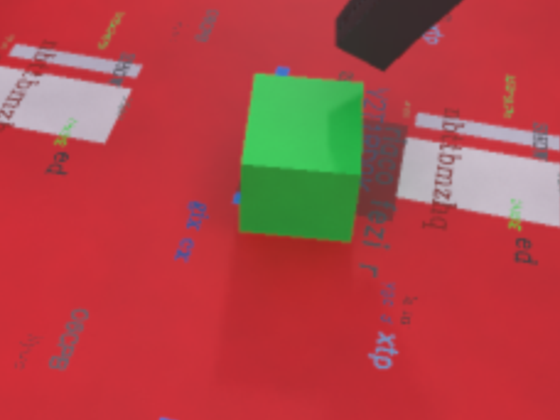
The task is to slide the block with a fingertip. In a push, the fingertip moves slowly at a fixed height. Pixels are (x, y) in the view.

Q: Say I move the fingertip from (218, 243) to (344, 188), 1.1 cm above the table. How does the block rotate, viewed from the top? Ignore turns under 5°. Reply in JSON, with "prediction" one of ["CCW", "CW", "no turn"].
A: {"prediction": "CCW"}

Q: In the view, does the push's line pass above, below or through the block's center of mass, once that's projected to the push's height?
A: Below it

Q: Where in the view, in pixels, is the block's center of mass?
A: (301, 156)

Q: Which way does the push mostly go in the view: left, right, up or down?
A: right
